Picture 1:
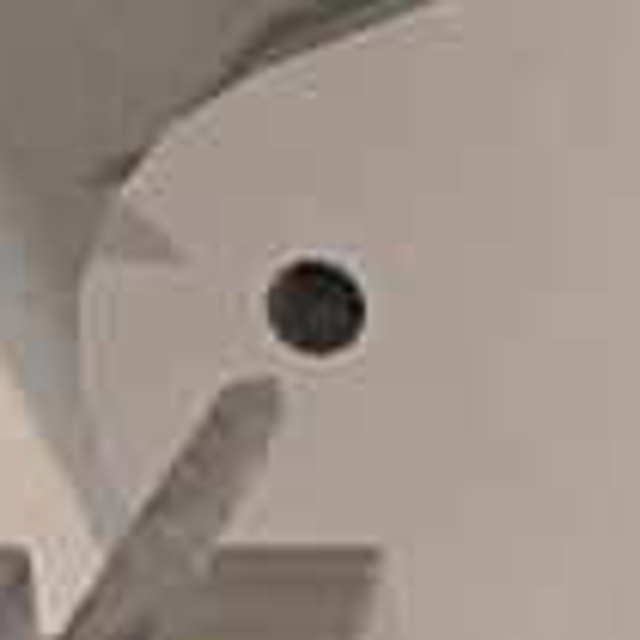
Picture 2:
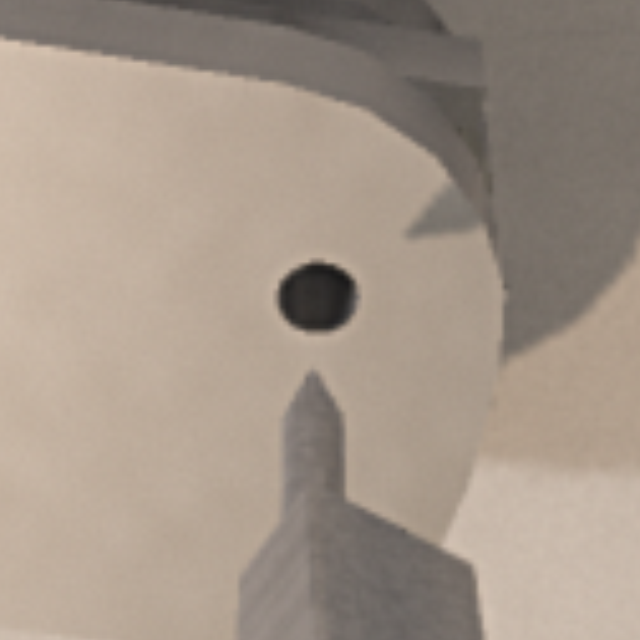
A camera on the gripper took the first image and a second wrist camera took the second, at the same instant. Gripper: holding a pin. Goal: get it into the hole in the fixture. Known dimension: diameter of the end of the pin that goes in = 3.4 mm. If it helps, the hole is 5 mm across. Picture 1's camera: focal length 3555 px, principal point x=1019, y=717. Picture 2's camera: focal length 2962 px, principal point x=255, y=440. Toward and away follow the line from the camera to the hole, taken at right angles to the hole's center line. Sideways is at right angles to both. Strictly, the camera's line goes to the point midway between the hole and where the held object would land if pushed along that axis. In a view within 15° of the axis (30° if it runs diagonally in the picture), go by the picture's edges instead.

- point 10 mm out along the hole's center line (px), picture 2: x=318, y=387
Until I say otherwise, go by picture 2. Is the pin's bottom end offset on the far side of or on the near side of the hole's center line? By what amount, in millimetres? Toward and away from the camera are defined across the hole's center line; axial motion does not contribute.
near side, 0.7 mm
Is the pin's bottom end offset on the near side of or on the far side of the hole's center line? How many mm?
near side, 0.7 mm
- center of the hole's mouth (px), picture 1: x=315, y=307
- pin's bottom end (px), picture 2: x=313, y=373
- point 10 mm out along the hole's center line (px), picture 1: x=277, y=370
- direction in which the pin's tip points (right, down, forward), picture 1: [0.00, -0.40, 0.92]
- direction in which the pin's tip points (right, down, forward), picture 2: [0.02, -0.55, 0.84]
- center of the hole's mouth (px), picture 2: x=318, y=298
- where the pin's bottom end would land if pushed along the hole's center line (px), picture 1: x=308, y=320
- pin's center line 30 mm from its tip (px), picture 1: x=123, y=617
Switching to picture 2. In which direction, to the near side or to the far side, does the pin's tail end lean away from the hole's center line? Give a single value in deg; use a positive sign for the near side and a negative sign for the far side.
0
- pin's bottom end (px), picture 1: x=270, y=380
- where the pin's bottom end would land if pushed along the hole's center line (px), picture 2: x=312, y=288
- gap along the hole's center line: 9.6 mm
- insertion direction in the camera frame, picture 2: [0.02, -0.55, 0.84]
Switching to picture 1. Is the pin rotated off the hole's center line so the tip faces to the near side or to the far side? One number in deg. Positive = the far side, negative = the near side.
0
